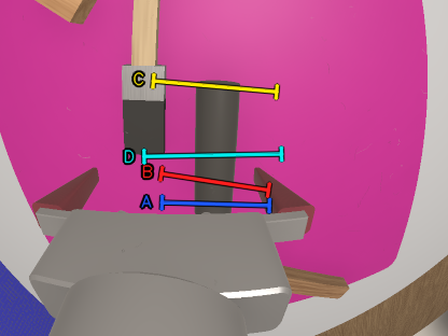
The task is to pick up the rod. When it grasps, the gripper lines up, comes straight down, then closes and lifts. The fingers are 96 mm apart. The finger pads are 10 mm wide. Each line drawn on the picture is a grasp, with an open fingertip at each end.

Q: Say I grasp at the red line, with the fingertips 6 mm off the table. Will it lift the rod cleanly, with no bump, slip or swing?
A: Yes
